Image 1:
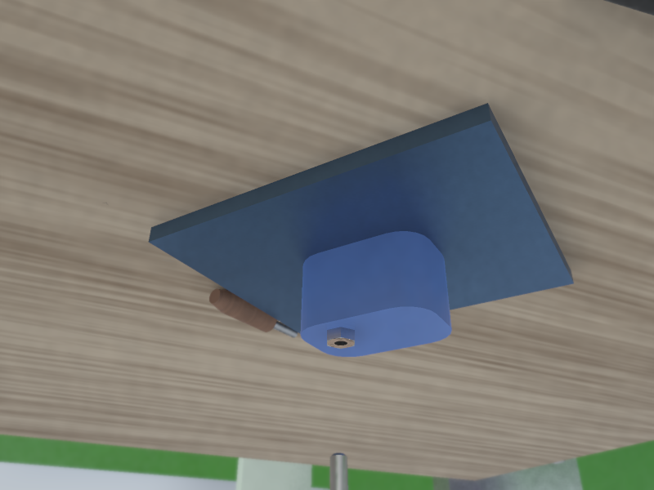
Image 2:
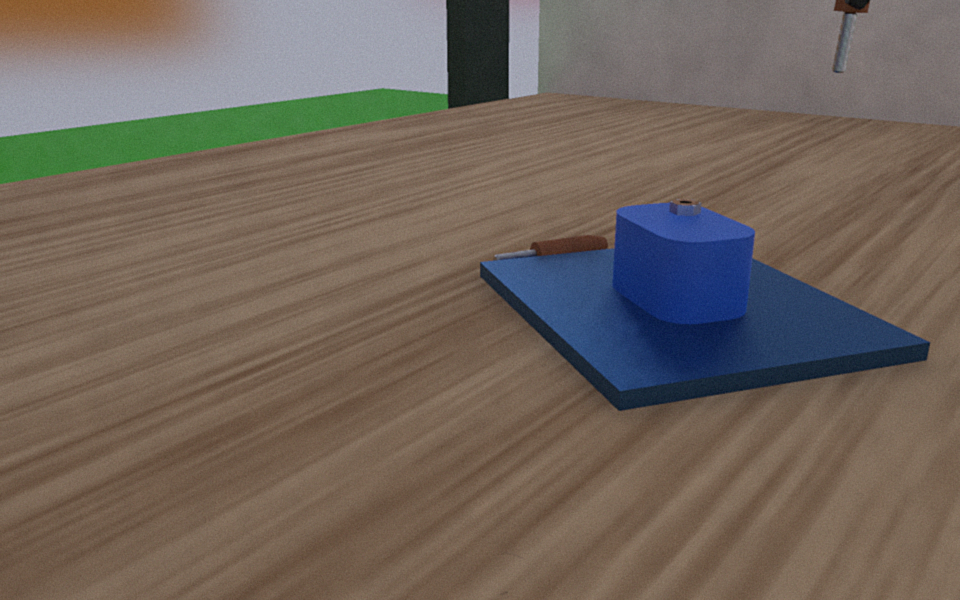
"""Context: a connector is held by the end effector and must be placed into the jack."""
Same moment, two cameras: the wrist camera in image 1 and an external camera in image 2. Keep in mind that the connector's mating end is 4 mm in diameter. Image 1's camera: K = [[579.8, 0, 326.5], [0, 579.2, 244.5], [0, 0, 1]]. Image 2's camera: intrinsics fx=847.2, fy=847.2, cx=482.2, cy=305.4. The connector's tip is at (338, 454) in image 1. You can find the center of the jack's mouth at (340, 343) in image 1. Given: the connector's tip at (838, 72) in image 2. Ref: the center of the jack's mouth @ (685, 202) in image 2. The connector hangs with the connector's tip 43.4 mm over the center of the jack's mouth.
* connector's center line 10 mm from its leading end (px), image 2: (844, 39)
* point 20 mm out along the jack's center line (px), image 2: (690, 143)
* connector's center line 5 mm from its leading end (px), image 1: (338, 477)
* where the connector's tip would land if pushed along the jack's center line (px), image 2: (819, 207)

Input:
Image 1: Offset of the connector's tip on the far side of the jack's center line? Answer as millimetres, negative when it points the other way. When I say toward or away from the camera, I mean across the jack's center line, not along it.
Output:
-43.1

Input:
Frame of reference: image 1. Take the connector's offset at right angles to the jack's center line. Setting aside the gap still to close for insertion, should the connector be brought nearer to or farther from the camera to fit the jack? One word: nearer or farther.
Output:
farther
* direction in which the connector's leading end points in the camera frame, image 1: [0.00, -0.83, 0.56]
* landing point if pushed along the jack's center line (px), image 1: (338, 283)

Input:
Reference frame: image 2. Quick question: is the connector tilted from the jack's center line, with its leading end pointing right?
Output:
no

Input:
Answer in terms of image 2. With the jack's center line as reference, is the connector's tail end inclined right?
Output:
yes

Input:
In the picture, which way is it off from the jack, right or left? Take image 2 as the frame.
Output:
right

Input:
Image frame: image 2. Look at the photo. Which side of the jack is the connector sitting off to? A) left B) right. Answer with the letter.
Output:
B
